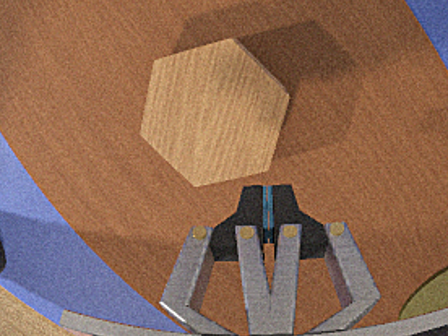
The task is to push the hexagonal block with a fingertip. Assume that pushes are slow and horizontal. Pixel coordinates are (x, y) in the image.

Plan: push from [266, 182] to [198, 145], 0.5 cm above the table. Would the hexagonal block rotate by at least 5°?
Yes
